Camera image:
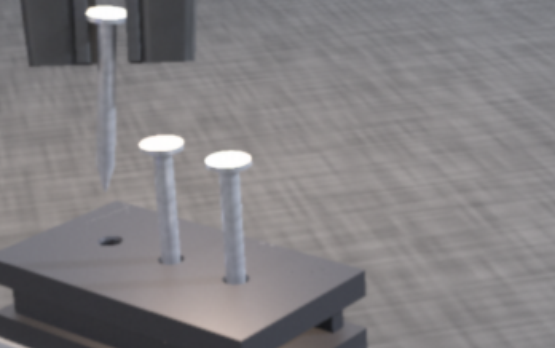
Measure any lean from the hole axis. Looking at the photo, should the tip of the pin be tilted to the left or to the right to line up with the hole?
To the right.
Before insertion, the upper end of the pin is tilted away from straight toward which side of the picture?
Right
